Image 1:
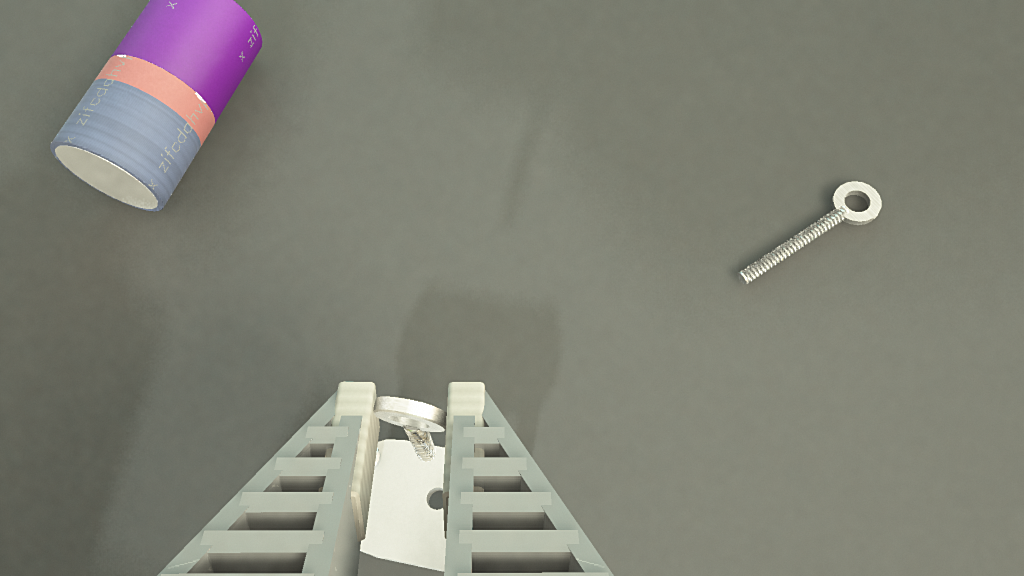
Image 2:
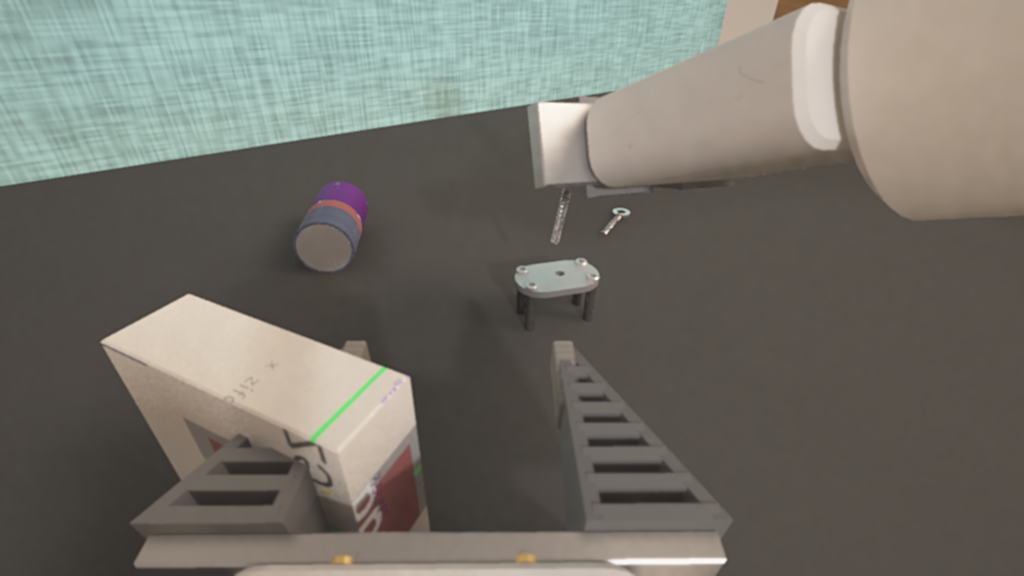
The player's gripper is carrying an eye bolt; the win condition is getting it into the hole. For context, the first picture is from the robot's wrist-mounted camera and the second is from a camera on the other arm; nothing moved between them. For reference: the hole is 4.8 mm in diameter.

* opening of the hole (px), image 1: [437, 498]
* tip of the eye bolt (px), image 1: [426, 452]
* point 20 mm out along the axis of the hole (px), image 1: [421, 478]
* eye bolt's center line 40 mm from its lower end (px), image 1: [410, 413]
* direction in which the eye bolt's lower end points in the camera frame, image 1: [-0.02, 0.34, 0.94]
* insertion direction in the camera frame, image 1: [0.09, 0.42, 0.90]
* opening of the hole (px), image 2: [559, 273]
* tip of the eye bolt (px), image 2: [554, 242]
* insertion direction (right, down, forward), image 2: [-0.02, 0.83, 0.55]
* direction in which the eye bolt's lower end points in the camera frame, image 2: [-0.16, 0.81, 0.56]
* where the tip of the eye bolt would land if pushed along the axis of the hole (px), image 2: [552, 267]
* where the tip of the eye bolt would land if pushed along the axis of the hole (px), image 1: [437, 468]
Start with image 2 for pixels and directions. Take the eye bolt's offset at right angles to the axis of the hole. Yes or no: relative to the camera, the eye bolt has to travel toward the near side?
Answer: Yes
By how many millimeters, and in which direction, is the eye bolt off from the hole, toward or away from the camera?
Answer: 5 mm away from the camera
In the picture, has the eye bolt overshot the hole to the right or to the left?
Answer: It has overshot to the left.
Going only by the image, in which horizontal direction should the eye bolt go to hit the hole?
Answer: Rightward
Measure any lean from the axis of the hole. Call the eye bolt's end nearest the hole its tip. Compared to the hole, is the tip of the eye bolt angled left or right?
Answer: Left.
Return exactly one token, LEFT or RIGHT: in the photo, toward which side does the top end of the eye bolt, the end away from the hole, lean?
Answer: RIGHT
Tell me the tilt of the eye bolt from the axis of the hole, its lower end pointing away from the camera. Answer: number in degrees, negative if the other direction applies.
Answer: 0
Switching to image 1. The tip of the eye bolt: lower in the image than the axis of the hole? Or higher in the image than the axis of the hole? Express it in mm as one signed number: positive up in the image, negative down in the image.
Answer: 6
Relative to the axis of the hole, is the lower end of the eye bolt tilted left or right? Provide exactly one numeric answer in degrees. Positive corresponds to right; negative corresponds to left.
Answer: -6
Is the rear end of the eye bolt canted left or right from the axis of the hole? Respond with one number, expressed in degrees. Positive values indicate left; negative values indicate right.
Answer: -6
